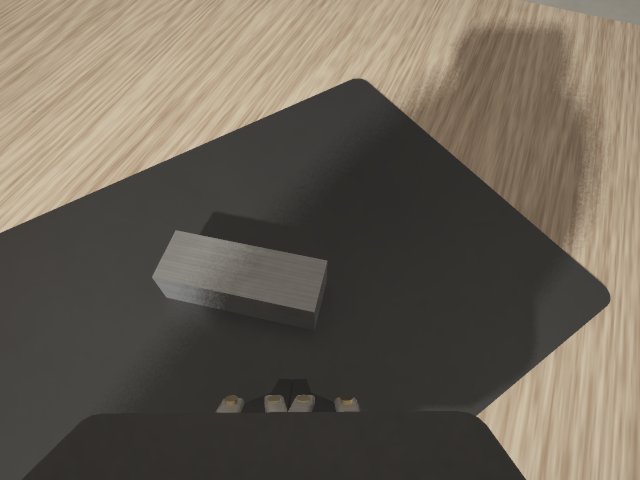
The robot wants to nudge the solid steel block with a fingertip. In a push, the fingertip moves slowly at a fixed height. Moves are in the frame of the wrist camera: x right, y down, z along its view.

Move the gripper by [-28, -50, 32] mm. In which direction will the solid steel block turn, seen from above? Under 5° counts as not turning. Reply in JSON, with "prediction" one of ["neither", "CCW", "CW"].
{"prediction": "CCW"}
